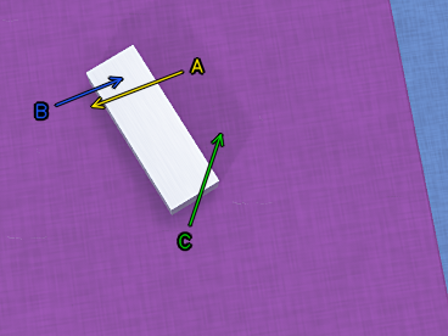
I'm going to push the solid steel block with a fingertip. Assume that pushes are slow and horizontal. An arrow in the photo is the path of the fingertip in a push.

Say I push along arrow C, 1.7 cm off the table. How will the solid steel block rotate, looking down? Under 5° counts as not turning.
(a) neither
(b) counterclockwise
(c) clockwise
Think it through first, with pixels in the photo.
The push goes from (190, 225) to (220, 134).
In the photo, it goes mostly up.
The center of mass is at (152, 130).
The push's line passes right of the center of mass.
Pushing up, right of the center of mass, turns it counterclockwise.
Answer: b
